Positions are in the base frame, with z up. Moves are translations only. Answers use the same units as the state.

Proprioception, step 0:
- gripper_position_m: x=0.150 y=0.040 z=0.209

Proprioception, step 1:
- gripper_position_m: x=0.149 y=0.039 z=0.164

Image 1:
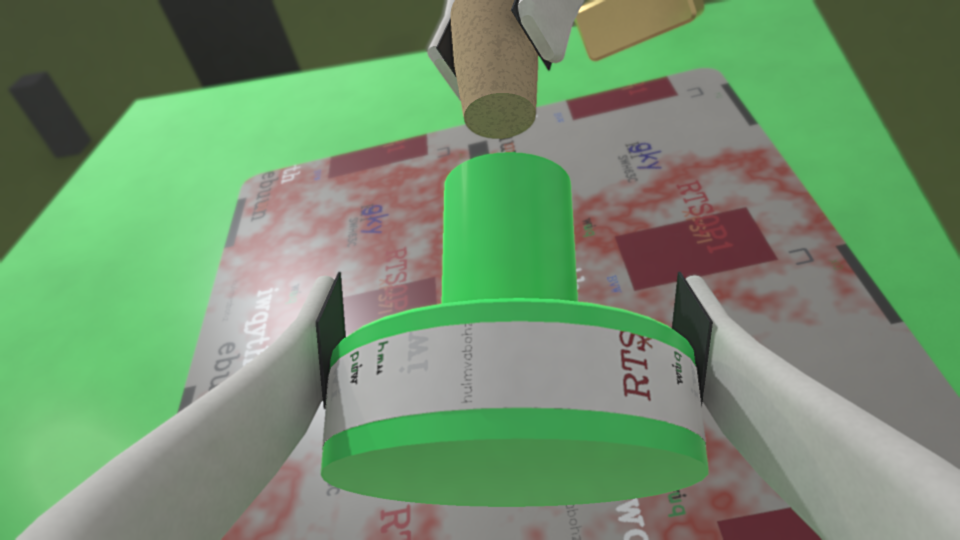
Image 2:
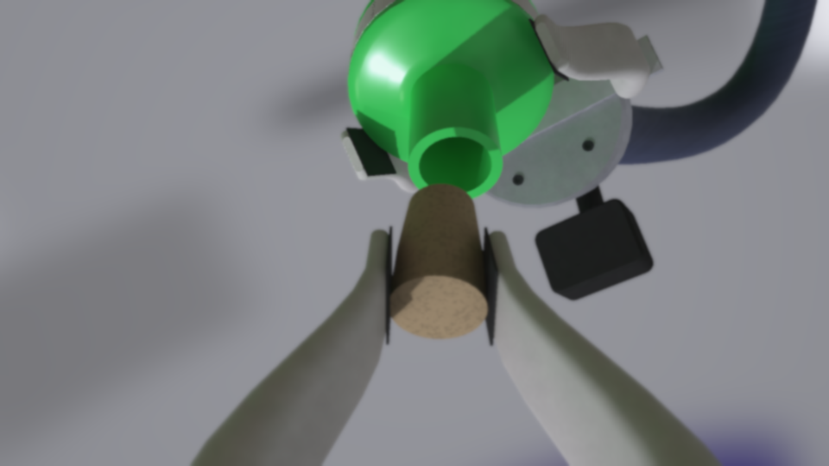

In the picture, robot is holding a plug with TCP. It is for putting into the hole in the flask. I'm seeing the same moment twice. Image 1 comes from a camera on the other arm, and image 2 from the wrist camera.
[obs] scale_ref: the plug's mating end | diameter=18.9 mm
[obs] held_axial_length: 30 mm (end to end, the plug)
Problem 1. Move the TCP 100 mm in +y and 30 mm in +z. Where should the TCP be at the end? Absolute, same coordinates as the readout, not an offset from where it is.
x=0.149 y=0.139 z=0.194

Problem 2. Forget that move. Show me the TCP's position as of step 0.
x=0.150 y=0.040 z=0.209

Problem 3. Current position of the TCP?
x=0.149 y=0.039 z=0.164
